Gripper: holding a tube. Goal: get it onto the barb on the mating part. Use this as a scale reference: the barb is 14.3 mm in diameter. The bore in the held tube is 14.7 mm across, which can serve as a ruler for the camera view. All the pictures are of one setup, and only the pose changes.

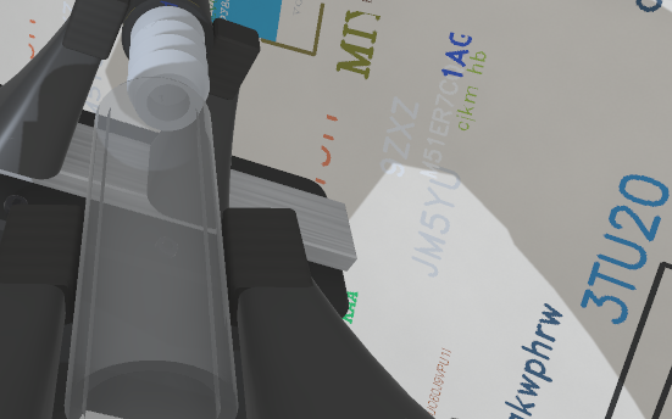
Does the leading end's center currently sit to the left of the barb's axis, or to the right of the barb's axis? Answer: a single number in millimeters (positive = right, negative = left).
-2
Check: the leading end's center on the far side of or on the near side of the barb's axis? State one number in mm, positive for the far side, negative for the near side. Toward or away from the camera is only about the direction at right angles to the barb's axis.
1
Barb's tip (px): (168, 102)
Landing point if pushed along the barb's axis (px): (153, 106)

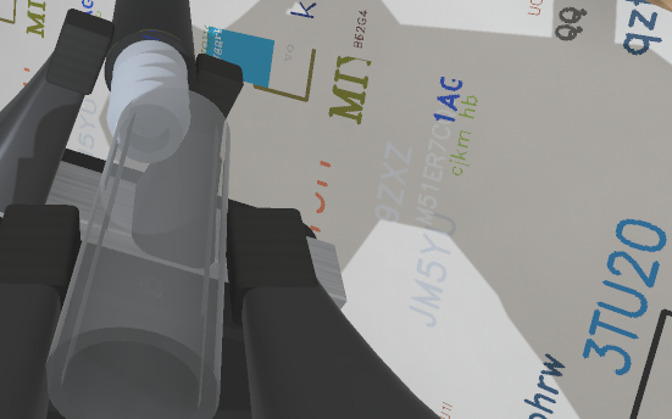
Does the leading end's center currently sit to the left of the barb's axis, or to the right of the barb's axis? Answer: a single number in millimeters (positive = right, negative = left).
4
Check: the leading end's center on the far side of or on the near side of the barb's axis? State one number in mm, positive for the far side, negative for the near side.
0
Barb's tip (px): (148, 134)
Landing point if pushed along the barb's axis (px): (173, 131)

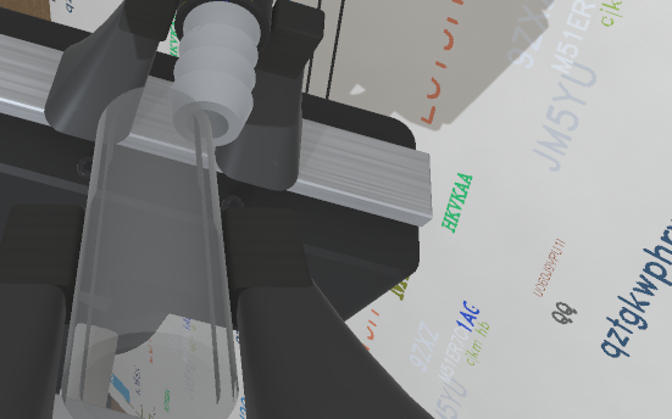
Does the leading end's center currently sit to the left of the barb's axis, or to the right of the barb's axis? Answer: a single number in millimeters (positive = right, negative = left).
-8
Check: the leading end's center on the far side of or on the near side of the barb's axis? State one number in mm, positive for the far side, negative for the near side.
1
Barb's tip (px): (206, 124)
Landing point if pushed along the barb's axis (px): (157, 120)

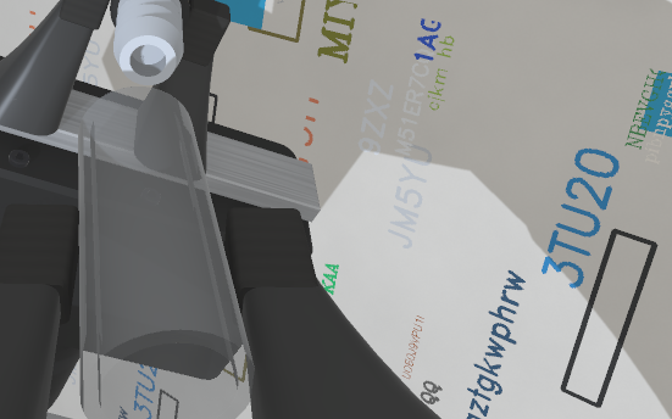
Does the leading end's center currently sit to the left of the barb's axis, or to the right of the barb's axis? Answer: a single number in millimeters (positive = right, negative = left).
-2
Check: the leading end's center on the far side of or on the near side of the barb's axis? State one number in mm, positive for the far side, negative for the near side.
-1
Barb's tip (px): (147, 60)
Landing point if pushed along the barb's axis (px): (140, 54)

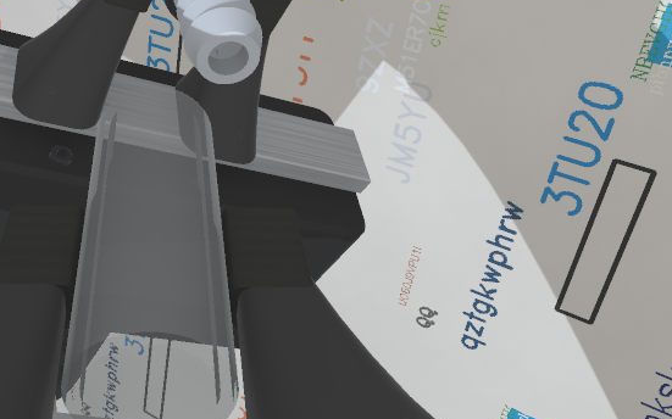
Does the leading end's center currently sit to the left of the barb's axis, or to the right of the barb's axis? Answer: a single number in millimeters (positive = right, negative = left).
-15
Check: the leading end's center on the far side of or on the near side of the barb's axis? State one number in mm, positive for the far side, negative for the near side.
2
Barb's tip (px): (228, 58)
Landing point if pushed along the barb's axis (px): (147, 85)

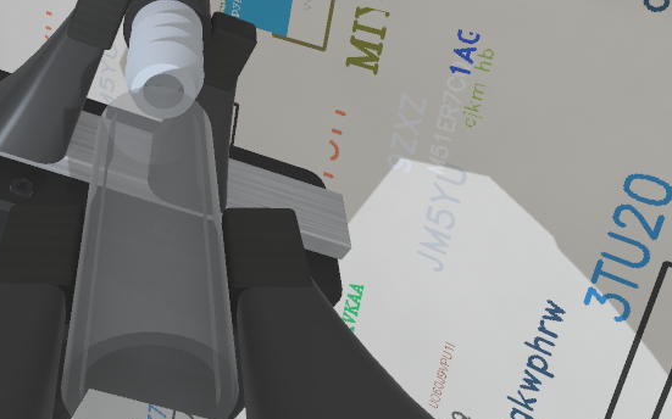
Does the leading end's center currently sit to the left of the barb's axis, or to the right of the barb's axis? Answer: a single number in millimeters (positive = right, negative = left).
-1
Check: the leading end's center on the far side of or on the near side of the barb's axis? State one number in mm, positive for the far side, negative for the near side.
2
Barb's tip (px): (163, 91)
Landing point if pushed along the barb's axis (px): (157, 99)

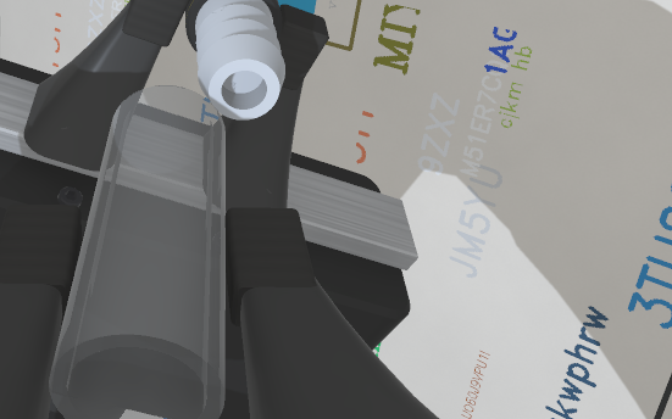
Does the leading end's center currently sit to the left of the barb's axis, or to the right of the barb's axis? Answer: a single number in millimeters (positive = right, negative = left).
-12
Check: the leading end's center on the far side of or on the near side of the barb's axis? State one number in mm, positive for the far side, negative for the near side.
7
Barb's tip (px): (244, 90)
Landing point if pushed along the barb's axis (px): (168, 130)

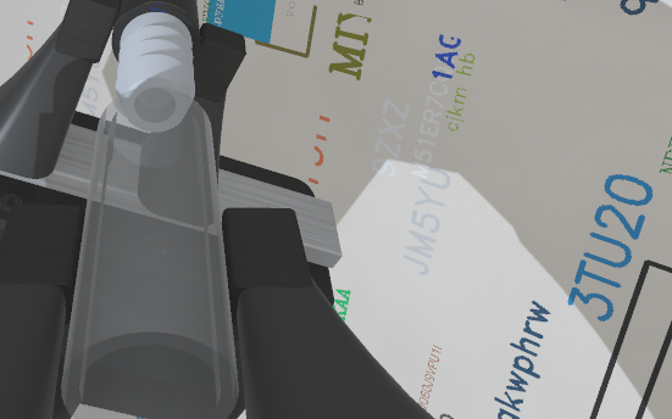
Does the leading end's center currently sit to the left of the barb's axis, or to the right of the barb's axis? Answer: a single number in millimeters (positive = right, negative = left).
0
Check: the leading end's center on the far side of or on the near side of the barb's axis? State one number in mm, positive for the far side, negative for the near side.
0
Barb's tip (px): (155, 105)
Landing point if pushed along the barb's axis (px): (155, 105)
